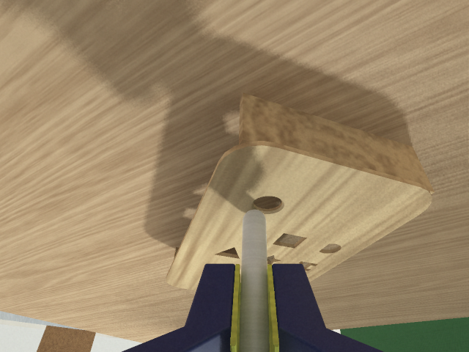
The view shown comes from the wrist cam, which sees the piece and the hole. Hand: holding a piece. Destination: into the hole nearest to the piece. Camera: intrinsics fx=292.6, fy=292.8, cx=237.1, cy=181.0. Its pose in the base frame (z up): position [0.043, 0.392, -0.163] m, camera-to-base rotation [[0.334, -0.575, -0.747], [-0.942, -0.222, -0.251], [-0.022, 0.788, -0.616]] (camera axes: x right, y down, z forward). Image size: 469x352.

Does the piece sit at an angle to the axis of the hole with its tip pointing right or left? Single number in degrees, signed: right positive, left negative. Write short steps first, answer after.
Tip at (254, 211)
30 mm back along its center line: (254, 300)
If it were straight, that would be at (255, 299)
The difference has a component of 1.5 px left
At about 3.46 px/mm, that's 1.5 / 3.46 = 0.4 mm
Its rear end leans asin(0.4 / 30) = 1° that way, so its tip points right
Answer: 1
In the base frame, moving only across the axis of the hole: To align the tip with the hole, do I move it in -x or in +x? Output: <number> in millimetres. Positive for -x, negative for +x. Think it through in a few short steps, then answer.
Move right ≈ 4.7 mm, along [0.41, -0.91, 0.00]
Move away from the camera ≈ -3.2 mm, along [-0.91, -0.41, 0.00]
x: 4.7 × 0.41 + -3.2 × -0.91 = 4.8 mm
Answer: -4.8
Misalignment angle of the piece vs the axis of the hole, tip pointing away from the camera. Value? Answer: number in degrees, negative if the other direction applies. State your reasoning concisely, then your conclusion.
If it were straight, the piece would be seen about 58° from end-on
It's seen about 59° from end-on
Its rear end leans 59 - 58 = 1° away from the camera, so its tip points toward the camera
Answer: -1
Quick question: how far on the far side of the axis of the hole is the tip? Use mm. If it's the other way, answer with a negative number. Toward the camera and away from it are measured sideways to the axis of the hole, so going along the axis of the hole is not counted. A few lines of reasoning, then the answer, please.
Tip at (254, 211), hole at (267, 205)
Gap along the axis ≈ 0.2 mm
Pushed straight in, it lands at (254, 210)
Its miss has a component of 5.0 px away from the camera
Scale that way ≈ 1.57 px/mm
Offset = 5.0 / 1.57 = 3.2 mm
Answer: 3.2
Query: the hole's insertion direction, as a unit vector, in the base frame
[0.00, 0.00, -1.00]
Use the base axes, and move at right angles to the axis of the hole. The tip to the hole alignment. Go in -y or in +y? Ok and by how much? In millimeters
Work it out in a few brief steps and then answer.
Move right ≈ 4.7 mm, along [0.41, -0.91, 0.00]
Move away from the camera ≈ -3.2 mm, along [-0.91, -0.41, 0.00]
y: 4.7 × -0.91 + -3.2 × -0.41 = -3.0 mm
Answer: -y, 3.0 mm
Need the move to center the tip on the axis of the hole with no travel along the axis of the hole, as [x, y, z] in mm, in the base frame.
[4.9, -3.0, 0.0]
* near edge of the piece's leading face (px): (254, 208)
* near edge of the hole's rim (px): (267, 197)
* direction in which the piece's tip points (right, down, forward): [0.03, -0.80, 0.60]
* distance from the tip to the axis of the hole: 5.7 mm
